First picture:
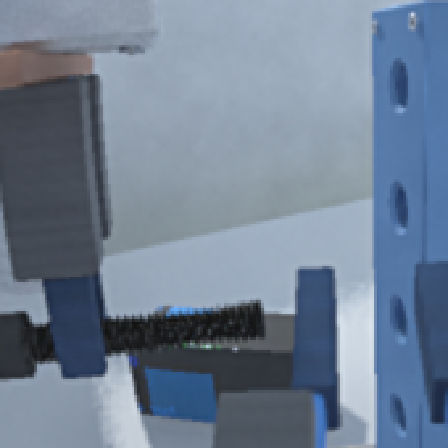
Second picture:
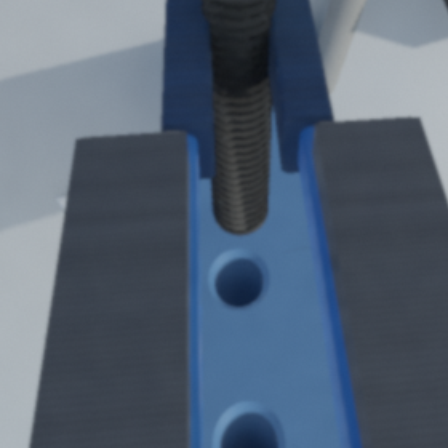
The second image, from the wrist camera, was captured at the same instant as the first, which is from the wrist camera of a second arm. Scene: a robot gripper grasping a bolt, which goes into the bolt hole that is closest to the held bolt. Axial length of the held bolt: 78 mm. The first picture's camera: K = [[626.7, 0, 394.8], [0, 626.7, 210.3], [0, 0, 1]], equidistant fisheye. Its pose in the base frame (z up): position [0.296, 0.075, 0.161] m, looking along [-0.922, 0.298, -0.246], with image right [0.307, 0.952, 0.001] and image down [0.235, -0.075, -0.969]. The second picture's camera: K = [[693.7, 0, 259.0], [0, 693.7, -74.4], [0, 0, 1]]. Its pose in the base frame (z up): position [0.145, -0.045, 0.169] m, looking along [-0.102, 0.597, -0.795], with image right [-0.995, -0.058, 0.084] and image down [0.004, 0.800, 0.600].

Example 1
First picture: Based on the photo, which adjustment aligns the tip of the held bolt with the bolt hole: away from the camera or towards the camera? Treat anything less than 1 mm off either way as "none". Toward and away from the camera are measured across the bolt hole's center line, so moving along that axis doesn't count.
Away

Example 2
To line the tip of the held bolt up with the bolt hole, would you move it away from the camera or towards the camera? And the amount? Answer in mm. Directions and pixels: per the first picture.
Away, 2.4 mm

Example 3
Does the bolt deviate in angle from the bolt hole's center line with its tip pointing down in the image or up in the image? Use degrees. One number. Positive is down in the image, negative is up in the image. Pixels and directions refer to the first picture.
-0.4

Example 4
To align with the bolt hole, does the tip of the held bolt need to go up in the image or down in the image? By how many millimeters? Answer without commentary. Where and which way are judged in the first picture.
Down, 5.3 mm

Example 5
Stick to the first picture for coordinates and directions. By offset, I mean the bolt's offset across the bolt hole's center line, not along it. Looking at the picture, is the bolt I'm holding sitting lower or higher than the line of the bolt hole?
higher

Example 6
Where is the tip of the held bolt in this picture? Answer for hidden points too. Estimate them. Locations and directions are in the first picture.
[262, 319]

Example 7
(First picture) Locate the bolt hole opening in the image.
[398, 319]

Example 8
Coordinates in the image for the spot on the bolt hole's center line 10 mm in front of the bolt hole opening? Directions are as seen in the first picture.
[366, 323]

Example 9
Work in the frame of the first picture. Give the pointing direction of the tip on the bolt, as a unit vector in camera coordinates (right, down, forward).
[0.94, -0.09, 0.34]

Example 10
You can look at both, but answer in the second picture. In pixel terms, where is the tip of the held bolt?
[240, 210]

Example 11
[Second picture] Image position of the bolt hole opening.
[239, 278]

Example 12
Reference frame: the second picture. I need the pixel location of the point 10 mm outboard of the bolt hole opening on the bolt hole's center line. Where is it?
[239, 258]

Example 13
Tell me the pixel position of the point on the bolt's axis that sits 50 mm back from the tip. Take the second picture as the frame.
[239, 40]

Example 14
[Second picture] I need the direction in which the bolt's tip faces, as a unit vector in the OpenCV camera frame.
[-0.01, 0.80, 0.60]

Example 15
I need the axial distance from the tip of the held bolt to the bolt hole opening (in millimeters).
40.5 mm

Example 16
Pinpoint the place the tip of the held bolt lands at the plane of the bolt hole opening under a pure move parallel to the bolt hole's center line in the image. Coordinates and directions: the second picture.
[240, 302]

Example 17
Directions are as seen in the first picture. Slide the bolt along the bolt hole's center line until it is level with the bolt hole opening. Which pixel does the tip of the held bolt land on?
[398, 301]

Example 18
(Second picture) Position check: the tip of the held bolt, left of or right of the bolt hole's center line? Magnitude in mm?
Right, 0.4 mm

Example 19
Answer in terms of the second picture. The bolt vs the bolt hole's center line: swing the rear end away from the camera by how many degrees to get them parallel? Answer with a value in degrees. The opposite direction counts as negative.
-0.3
